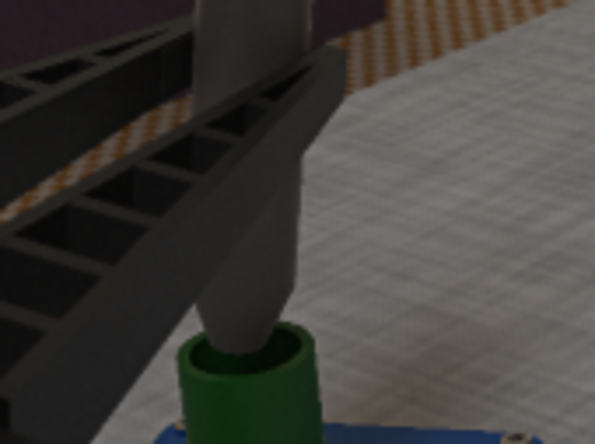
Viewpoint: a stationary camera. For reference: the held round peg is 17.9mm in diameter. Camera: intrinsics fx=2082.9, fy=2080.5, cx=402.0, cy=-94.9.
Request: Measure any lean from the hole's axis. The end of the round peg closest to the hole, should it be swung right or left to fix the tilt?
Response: It should be swung right.

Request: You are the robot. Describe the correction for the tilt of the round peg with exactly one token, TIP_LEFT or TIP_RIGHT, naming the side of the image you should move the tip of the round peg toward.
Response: TIP_RIGHT

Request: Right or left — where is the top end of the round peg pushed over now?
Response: It is pushed over to the right.

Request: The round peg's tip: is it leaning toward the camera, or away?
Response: away

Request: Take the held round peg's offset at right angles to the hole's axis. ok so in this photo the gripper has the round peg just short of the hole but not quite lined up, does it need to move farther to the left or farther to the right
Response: farther to the right

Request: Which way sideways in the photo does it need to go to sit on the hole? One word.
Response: right
